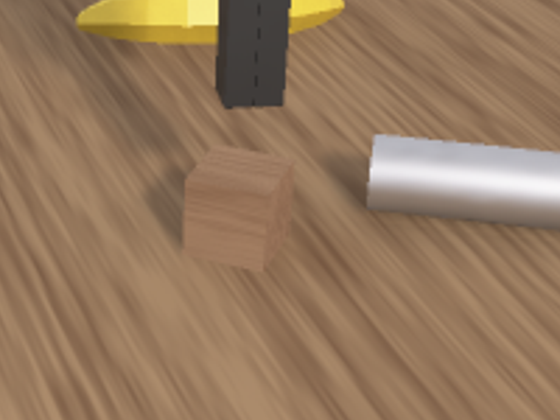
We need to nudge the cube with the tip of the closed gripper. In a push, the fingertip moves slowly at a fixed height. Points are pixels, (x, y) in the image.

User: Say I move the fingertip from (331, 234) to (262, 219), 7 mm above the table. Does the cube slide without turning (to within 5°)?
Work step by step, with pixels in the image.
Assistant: In the image, it goes mostly left.
The center of mass is at (238, 206). Projected to the push's height, it's at (237, 226).
The push's line passes above the center of mass.
Pushing left, above the center of mass, turns it counterclockwise.
Answer: No
